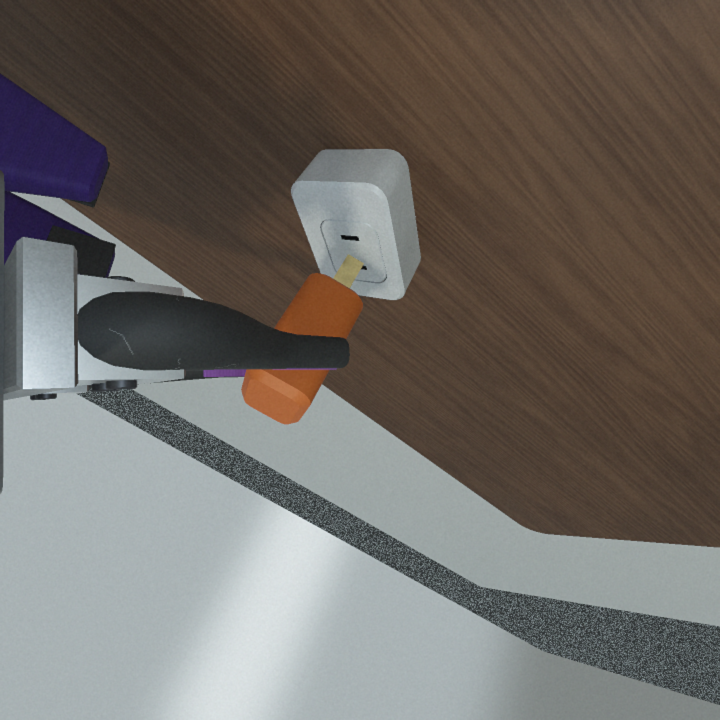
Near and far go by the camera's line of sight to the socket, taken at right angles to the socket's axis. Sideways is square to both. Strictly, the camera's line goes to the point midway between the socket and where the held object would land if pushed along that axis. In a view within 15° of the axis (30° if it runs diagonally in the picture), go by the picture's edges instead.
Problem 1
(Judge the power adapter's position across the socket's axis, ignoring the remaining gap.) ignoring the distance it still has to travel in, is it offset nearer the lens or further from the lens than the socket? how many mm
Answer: further from the lens, 6.9 mm

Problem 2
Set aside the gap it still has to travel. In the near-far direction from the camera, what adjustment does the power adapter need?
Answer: Move it nearer the camera.

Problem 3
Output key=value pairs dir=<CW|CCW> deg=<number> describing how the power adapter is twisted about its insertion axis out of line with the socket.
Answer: dir=CW deg=34

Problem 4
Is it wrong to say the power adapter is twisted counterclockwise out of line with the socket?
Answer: Yes

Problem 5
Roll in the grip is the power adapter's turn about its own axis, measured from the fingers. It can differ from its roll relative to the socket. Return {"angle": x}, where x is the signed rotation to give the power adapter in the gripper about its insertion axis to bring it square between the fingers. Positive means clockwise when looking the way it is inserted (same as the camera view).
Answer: {"angle": 30}
